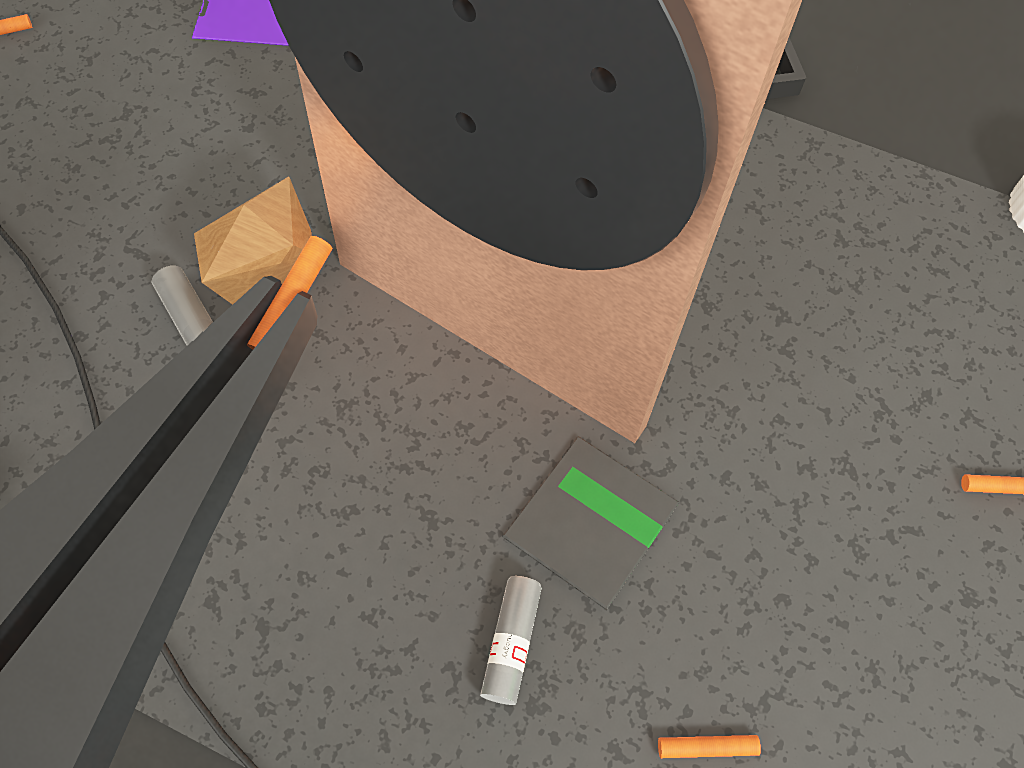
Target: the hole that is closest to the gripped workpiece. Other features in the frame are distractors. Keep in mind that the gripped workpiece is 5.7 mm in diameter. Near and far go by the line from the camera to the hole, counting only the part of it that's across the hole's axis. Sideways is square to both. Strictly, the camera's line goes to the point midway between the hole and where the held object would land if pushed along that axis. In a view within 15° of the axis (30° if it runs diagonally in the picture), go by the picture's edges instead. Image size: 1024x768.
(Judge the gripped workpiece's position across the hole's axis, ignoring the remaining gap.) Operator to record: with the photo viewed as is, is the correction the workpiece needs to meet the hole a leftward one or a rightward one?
Rightward

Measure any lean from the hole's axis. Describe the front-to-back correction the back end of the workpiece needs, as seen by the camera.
Leaning toward the camera

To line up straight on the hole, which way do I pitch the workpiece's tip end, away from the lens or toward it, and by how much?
Away from the lens, 5°

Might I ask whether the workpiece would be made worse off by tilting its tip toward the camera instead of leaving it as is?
Yes

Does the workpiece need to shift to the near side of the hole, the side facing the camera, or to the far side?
near

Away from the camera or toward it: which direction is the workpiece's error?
Away from the camera.

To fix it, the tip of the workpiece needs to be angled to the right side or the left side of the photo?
It needs to be angled to the right side.

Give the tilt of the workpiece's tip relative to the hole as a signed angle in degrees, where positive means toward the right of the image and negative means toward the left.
-12°
